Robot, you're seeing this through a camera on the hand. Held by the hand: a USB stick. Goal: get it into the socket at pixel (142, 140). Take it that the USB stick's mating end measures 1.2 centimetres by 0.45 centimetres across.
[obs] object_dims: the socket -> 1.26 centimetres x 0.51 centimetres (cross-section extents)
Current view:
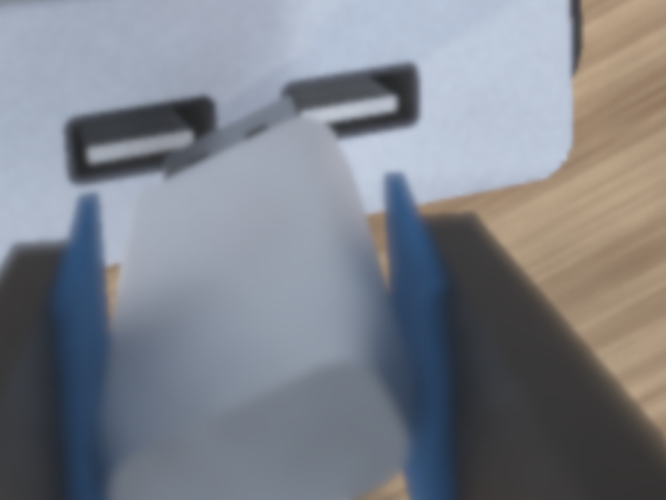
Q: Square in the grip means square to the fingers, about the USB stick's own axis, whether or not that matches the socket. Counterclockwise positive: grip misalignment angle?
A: +23°

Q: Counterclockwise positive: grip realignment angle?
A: -23°

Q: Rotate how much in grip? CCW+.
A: -23°

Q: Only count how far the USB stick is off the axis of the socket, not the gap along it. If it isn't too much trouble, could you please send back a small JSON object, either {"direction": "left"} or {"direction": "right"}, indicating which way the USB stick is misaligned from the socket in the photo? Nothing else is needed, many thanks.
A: {"direction": "right"}

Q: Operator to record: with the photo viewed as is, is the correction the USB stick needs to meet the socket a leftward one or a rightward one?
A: Leftward

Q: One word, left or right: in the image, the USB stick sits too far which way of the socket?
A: right

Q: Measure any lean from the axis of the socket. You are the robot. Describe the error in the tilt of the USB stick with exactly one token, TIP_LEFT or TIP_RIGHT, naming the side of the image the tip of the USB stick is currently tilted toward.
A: TIP_RIGHT

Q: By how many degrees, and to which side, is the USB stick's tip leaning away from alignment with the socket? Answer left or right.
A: 17 degrees, right

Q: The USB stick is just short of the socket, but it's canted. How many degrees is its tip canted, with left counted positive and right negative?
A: -17°

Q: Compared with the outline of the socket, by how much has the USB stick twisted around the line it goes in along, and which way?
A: Anticlockwise, 23°.
